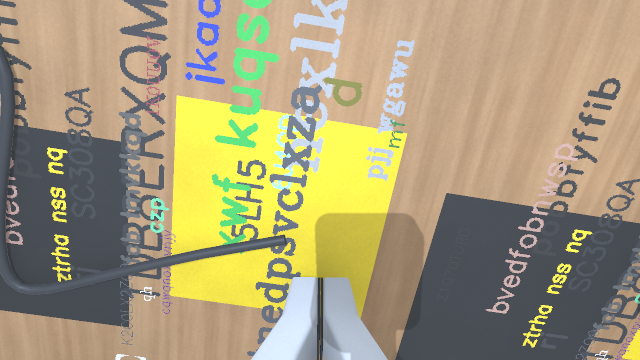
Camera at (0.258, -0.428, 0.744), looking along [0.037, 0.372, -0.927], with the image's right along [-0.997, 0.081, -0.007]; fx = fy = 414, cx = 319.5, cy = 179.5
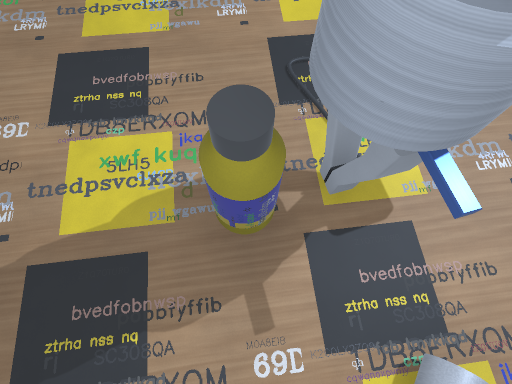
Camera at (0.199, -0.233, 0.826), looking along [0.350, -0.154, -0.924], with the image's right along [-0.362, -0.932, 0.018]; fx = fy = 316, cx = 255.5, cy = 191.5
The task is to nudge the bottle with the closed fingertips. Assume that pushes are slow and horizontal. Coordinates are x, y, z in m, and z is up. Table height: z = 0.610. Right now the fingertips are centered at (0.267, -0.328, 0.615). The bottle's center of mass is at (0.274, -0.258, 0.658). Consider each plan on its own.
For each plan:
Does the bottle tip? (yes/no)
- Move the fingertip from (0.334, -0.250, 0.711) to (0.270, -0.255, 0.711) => yes
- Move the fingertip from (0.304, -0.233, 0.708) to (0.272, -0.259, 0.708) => yes
